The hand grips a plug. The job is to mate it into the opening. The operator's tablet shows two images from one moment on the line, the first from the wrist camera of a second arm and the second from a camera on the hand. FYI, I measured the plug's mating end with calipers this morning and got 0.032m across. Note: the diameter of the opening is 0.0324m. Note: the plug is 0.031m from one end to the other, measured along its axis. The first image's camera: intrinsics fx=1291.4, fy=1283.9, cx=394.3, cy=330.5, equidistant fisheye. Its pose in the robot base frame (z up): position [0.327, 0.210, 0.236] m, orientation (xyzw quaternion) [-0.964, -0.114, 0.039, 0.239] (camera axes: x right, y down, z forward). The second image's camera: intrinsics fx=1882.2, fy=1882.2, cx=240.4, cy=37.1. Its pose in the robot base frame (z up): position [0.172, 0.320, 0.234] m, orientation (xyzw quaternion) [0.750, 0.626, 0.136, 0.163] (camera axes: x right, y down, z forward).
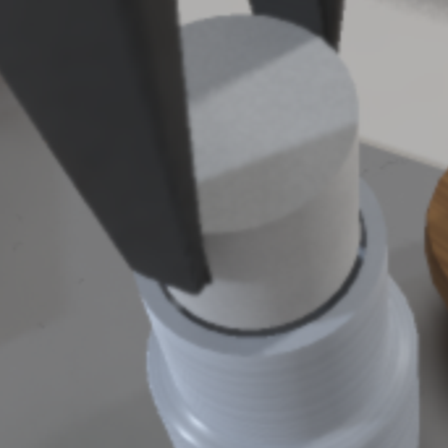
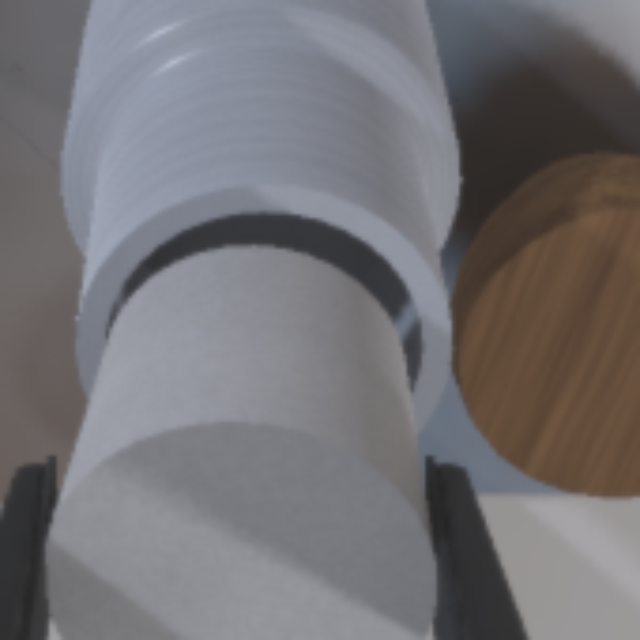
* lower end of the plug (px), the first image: (256, 236)
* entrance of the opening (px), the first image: (258, 242)
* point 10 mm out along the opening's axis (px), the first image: (250, 205)
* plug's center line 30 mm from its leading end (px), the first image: (225, 120)
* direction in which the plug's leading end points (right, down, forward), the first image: [0.04, 0.43, 0.90]
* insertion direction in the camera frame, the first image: [0.02, 0.47, 0.88]
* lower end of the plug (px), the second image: (254, 375)
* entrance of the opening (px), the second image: (264, 350)
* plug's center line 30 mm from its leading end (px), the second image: (239, 578)
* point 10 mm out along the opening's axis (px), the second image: (265, 408)
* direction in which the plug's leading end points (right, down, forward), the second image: [0.05, -0.42, 0.91]
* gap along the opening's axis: 3.5 mm
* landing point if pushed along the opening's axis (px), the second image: (254, 355)
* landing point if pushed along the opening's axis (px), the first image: (259, 249)

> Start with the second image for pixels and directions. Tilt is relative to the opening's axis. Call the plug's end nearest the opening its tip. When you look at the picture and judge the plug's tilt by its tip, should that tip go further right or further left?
The tip should go further left.

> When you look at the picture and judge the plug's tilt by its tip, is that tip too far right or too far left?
The tip is too far right.

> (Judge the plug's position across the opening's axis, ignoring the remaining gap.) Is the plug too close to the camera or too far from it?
Too far

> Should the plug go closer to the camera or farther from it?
Closer

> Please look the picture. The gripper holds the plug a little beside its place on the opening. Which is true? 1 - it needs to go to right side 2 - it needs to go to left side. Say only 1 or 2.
1

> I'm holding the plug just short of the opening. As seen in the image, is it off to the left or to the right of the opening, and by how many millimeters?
To the left, 1.0 mm
